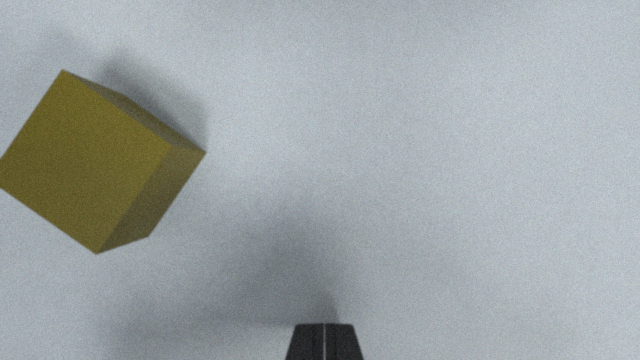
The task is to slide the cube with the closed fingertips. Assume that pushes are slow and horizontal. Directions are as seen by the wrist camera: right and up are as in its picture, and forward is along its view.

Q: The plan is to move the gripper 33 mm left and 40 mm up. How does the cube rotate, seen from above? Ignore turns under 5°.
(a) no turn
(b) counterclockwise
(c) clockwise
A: b
